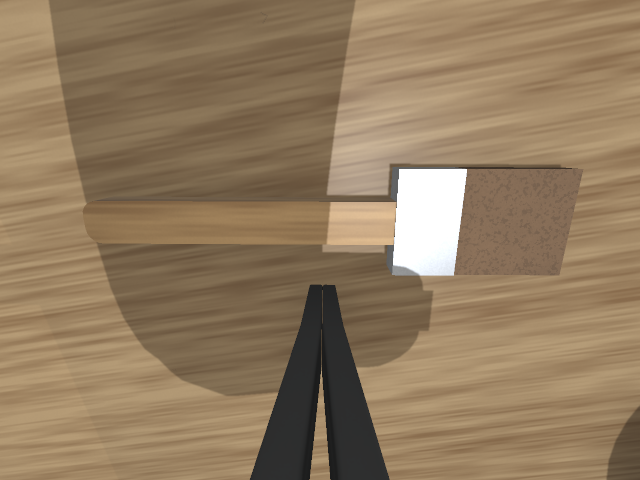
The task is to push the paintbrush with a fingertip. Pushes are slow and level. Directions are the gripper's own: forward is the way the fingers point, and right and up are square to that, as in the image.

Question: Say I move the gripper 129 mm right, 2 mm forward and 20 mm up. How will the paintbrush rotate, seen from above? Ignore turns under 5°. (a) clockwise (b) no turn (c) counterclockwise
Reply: b
